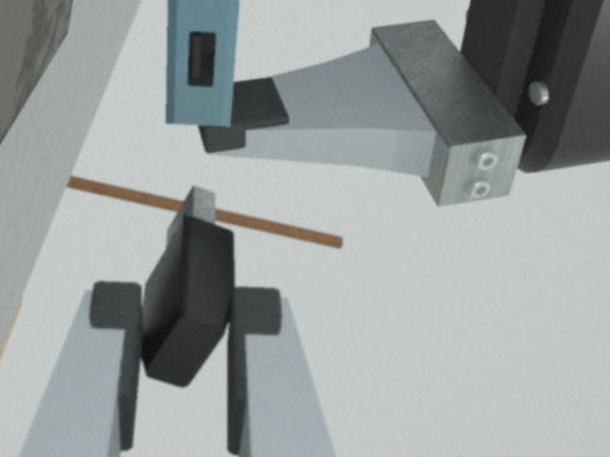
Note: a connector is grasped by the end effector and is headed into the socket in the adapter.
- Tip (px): (190, 211)
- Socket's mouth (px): (201, 59)
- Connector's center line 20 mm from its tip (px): (187, 294)
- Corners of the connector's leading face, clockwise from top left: (193, 183), (216, 192), (188, 237), (166, 229)
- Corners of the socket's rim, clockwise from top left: (189, 31), (216, 32), (213, 87), (187, 86)
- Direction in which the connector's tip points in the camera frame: [0.01, -0.54, 0.84]
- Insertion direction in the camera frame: [0.01, -0.59, 0.80]
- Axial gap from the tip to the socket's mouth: 23 mm
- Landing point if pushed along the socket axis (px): (194, 131)
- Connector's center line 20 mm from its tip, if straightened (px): (187, 299)
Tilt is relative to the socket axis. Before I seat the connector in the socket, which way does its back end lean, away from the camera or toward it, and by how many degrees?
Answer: Toward the camera, by 4 degrees.
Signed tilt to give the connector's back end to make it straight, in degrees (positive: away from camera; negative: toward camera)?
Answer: +4°
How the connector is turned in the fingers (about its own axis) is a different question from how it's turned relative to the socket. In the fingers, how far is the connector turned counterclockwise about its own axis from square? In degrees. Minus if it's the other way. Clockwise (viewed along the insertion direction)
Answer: -22
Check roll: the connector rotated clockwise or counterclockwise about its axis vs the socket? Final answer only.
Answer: Clockwise
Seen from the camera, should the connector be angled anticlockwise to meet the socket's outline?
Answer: Yes
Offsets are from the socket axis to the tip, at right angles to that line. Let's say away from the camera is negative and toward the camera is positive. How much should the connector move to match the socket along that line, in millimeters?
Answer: +18 mm
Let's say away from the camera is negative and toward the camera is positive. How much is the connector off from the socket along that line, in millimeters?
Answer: -18 mm
